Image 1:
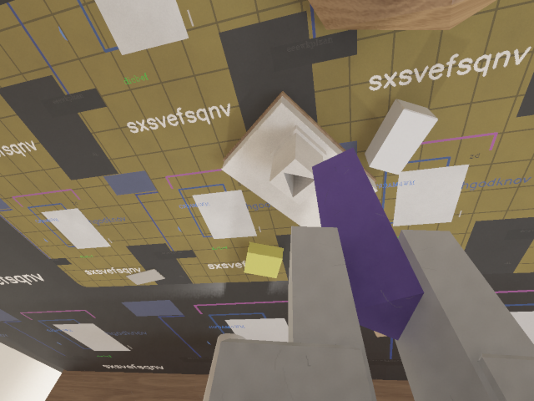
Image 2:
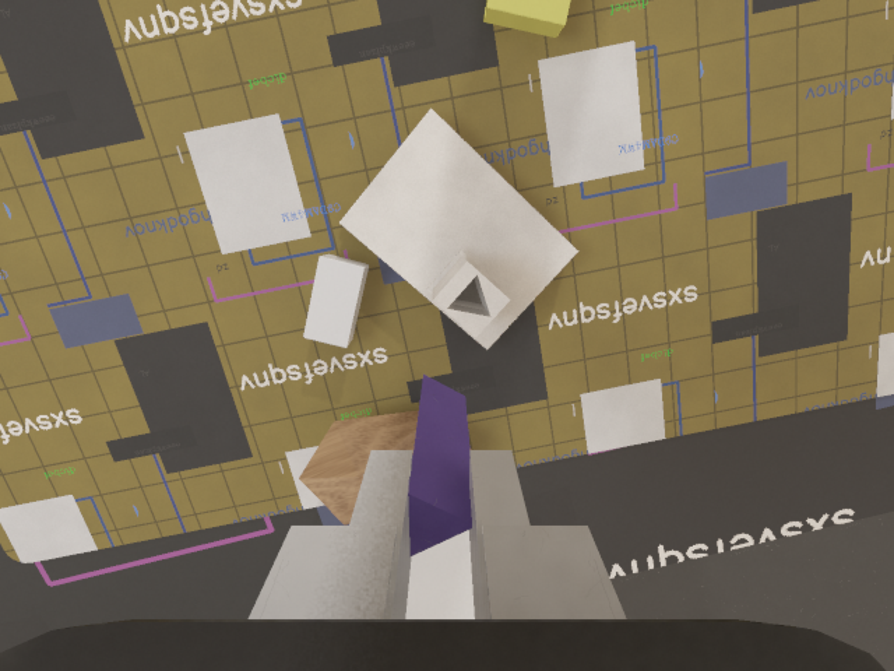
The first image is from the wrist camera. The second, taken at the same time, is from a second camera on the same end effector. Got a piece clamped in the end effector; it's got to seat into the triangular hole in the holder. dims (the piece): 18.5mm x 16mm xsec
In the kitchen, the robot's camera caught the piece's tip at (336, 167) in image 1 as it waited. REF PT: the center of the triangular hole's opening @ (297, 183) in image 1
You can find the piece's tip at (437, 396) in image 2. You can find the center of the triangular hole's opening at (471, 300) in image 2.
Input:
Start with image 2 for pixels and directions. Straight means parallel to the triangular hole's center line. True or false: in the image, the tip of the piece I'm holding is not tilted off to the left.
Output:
True
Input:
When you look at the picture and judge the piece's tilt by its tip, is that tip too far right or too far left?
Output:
The tip is too far right.
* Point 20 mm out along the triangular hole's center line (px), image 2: (476, 308)
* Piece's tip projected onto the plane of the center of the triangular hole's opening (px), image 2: (436, 370)
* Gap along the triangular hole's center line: 31.0 mm
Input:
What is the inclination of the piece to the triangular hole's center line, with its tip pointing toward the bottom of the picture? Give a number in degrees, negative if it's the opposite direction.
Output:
-4
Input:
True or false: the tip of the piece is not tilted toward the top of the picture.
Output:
False
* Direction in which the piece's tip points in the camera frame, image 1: [0.07, -0.58, 0.81]
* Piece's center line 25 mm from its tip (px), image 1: (347, 200)
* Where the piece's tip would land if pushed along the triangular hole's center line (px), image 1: (330, 134)
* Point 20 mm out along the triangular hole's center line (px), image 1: (296, 205)
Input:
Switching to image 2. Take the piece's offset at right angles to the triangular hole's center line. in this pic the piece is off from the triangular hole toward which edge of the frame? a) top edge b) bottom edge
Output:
b
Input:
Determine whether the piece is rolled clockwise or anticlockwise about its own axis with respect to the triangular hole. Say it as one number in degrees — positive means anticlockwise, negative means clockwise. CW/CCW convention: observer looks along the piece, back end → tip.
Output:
42
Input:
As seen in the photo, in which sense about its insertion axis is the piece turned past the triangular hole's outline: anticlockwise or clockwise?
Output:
anticlockwise
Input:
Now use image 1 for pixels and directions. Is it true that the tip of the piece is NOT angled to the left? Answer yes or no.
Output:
no
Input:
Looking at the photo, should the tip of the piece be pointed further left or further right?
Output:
It should be pointed further right.
